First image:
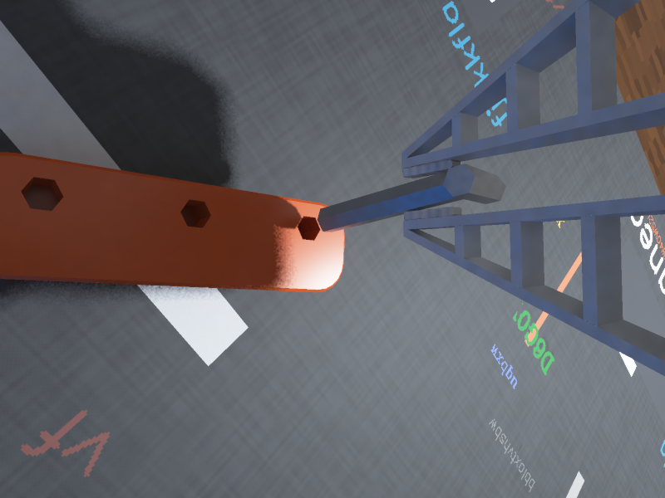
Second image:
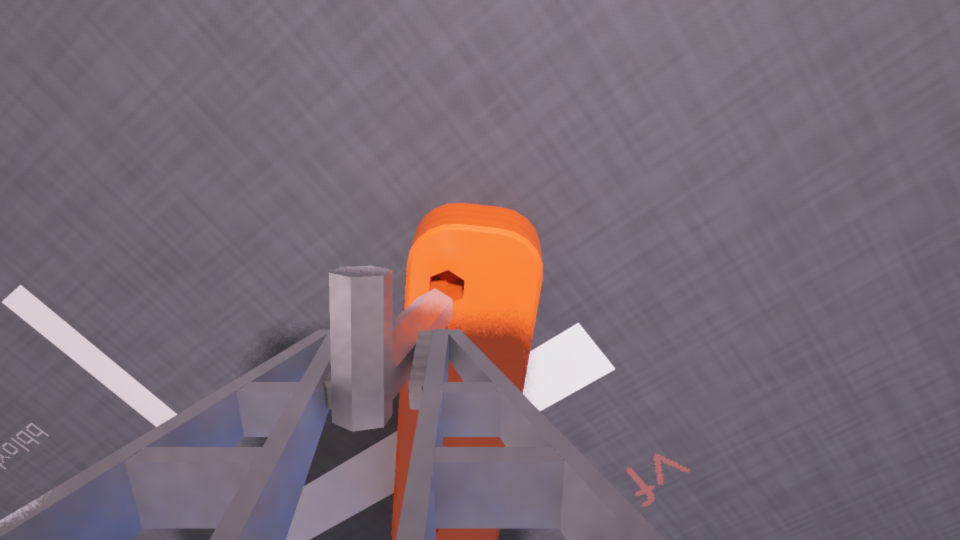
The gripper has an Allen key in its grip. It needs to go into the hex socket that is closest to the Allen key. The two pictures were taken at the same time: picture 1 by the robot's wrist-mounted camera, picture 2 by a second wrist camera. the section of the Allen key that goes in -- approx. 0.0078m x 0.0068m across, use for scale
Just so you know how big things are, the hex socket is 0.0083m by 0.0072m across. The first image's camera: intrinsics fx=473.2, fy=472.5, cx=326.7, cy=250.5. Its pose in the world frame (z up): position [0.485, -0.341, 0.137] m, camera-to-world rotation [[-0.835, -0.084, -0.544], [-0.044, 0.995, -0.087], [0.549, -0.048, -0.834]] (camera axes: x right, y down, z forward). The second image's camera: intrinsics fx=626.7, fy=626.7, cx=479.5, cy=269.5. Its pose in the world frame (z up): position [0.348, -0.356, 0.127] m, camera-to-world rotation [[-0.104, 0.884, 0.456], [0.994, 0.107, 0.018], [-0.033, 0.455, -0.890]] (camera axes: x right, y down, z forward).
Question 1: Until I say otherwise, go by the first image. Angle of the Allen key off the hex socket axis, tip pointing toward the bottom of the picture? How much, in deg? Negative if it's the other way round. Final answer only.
4

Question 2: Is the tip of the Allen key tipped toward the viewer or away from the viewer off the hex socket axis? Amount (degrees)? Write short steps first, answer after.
If it were straight, the Allen key would be seen about 34° from end-on
It's seen about 51° from end-on
Its back end leans 51 - 34 = 17° away from the viewer, so its tip points toward the viewer
So: 17 deg toward

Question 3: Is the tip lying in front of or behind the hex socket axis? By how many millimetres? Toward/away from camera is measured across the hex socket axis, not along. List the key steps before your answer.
The first image: tip at (324, 220), hex socket at (309, 228)
The second image: tip at (435, 307), hex socket at (446, 287)
Let g be the gap along the axis, d the offset away from the first image's camera, and s the offset downward in the first image
s ≈ -1.4 mm
In the first image it looks 4.9 mm out along the axis: 0.52 g + 0.85 d + 0.01 s = 4.9
In the second image it looks 4.2 mm out along the axis: 0.49 g - 0.83 d - 0.28 s = 4.2
Solving: g = 8.6 mm, d = 0.5 mm
So: 0.5 mm behind
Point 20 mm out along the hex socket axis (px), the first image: (347, 221)
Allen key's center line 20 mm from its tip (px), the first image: (381, 205)
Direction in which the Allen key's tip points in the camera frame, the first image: [-0.75, 0.16, 0.64]
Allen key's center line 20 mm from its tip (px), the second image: (410, 336)
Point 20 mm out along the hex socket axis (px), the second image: (437, 340)
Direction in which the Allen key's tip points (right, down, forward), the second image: [0.14, -0.18, 0.97]
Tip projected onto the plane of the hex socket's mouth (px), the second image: (439, 286)
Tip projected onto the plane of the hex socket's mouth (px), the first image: (309, 223)
